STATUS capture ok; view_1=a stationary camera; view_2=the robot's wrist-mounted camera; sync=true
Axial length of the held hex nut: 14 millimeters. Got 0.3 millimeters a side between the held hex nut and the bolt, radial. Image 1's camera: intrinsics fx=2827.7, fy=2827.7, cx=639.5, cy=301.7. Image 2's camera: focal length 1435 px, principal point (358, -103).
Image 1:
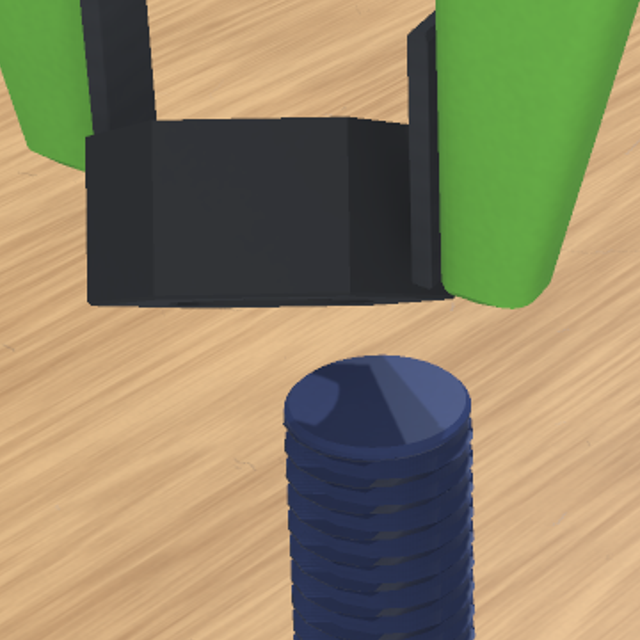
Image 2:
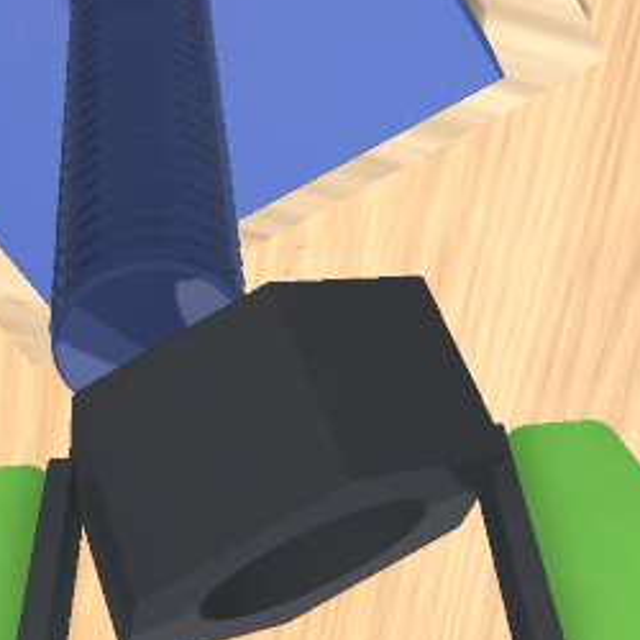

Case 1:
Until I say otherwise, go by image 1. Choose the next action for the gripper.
Swing the held hex nut's tail end 31.4 degrees closer to the camera, pivoting on its leading end. Shift the held hex nut 8.2 mm right. Then slide it straight on.
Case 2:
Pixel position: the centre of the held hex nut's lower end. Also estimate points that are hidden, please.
(272, 302)
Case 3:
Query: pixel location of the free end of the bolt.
(377, 400)
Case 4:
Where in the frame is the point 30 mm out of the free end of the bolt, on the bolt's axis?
(368, 67)
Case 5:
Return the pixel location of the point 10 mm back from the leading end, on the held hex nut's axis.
(270, 178)
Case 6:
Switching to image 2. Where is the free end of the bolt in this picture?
(150, 344)
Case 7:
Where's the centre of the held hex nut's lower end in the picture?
(243, 374)
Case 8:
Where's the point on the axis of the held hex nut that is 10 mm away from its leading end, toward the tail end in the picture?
(295, 508)
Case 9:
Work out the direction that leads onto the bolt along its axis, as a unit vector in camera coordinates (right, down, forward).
[-0.15, -0.40, 0.91]
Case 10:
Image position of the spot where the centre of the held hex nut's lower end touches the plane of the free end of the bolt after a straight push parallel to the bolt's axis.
(233, 288)
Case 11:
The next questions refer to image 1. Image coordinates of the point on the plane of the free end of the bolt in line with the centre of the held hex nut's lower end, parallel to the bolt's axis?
(277, 405)
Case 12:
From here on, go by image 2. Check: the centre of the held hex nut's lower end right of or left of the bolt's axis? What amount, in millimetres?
6.7 mm right
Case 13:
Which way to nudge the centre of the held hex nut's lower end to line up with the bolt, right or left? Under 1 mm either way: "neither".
left
